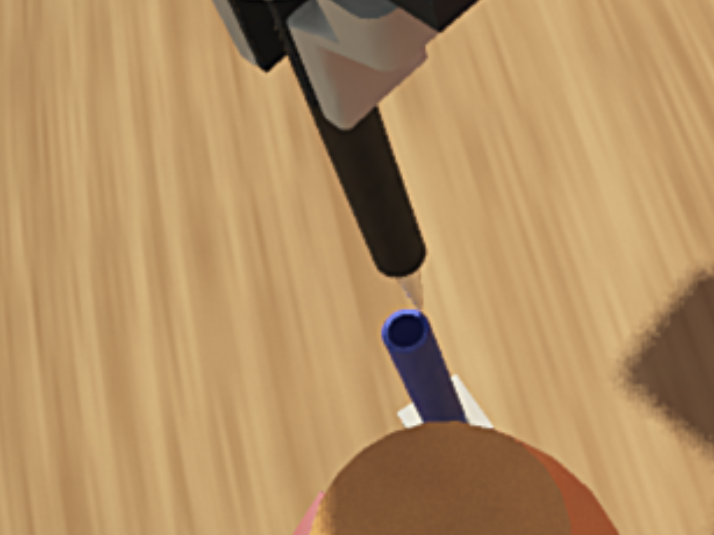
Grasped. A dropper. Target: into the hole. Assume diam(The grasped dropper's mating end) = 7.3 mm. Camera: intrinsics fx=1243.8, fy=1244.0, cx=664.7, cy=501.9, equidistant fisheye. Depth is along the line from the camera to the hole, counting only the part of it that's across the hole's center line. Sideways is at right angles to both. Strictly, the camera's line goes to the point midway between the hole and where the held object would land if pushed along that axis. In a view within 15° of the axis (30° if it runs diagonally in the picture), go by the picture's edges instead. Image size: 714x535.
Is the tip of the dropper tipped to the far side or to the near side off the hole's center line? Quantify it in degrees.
0°
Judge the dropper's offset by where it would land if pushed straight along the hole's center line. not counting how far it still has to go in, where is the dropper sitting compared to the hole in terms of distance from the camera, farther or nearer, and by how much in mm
farther, 3 mm
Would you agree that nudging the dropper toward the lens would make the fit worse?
No
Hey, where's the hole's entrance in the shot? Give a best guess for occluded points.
(405, 330)
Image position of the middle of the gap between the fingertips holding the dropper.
(331, 53)
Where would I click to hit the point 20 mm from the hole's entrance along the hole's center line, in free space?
(386, 285)
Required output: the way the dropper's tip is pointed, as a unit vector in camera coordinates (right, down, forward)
[0.01, 0.32, 0.95]
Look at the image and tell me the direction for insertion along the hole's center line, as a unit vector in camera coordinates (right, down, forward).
[0.01, 0.32, 0.95]
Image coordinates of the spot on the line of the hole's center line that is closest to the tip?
(404, 327)
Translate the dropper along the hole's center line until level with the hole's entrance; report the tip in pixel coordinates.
(421, 309)
